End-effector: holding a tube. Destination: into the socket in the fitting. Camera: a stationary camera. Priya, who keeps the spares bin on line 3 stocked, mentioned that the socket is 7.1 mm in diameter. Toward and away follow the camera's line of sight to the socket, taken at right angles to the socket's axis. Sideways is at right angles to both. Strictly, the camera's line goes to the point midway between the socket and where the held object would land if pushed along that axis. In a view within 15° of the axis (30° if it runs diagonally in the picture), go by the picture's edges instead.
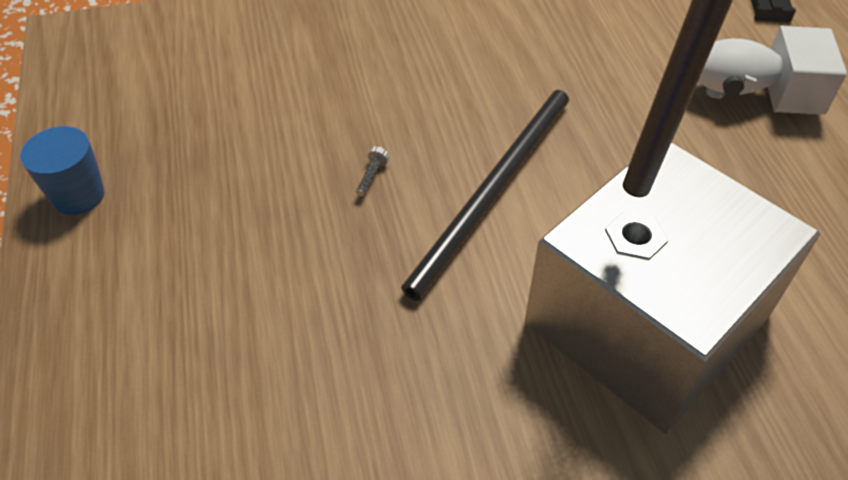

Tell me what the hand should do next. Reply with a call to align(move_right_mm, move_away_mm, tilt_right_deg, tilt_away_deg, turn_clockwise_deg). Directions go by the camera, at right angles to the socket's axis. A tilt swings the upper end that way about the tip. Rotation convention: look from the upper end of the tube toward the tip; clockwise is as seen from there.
align(3.4, 1.7, -4, -1, 0)
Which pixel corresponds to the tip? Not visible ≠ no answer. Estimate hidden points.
(636, 187)
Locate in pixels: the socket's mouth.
(636, 233)
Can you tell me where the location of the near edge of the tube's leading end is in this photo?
(633, 197)
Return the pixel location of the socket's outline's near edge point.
(633, 243)
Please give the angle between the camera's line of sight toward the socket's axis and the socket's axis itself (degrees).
41°
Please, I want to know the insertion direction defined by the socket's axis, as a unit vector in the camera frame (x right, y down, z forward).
[0.00, 0.61, 0.79]
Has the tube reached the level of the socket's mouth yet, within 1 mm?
no
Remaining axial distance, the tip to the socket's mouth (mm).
17 mm
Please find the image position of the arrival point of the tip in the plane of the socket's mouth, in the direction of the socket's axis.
(621, 234)
